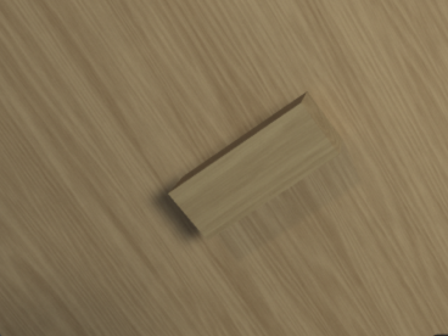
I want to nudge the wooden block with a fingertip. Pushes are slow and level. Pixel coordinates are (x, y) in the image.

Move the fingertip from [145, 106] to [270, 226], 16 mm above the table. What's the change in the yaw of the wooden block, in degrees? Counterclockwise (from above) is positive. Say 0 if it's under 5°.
64
